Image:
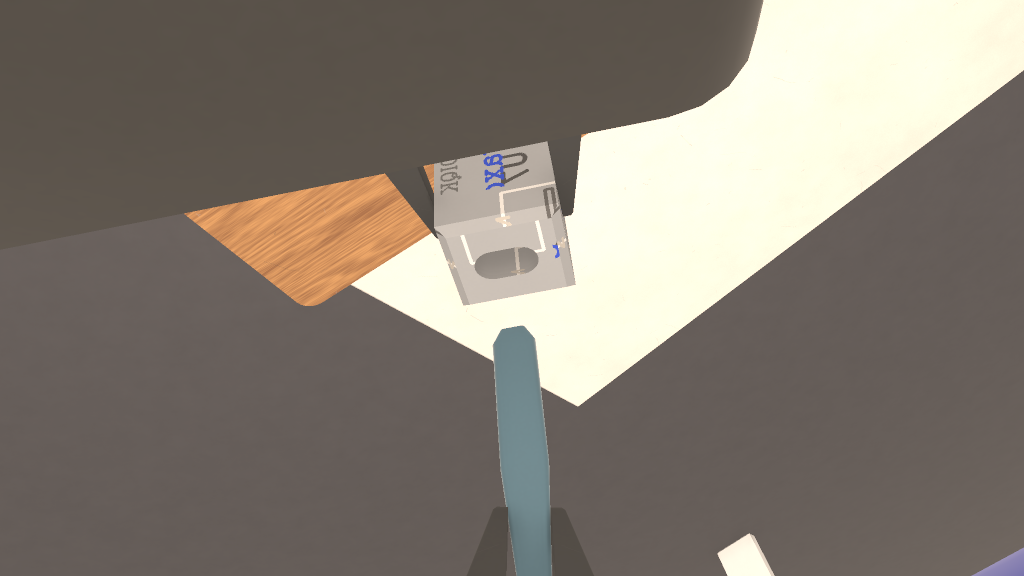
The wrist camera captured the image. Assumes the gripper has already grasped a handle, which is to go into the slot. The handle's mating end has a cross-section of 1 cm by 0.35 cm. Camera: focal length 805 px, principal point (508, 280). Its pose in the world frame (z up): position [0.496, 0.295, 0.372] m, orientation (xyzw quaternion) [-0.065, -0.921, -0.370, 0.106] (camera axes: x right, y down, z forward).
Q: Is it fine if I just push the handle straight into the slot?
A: Yes. It's lined up and straight, so push it straight in.

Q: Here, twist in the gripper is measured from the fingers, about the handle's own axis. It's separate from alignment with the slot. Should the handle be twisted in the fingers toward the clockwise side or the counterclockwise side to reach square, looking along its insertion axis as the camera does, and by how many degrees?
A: the clockwise side, 11 degrees

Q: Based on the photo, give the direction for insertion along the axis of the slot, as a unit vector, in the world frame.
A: [-0.18, -0.04, -0.98]

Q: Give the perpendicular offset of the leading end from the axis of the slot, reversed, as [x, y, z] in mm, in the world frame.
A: [0.2, -0.1, 0.0]

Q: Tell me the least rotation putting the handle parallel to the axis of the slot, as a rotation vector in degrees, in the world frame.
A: [0, 0, 0]

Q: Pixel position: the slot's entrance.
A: (506, 263)

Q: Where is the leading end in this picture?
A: (512, 329)

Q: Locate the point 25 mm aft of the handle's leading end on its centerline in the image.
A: (520, 420)

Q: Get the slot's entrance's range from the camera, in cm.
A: 20.2 cm

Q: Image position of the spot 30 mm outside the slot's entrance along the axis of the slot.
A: (514, 357)

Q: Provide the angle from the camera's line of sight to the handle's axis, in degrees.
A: 50

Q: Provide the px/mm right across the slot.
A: 4.0

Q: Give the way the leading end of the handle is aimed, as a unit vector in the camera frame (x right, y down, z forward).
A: [-0.06, -0.72, 0.69]

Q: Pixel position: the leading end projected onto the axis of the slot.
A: (512, 329)

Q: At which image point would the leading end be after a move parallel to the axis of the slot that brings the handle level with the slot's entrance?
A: (507, 263)
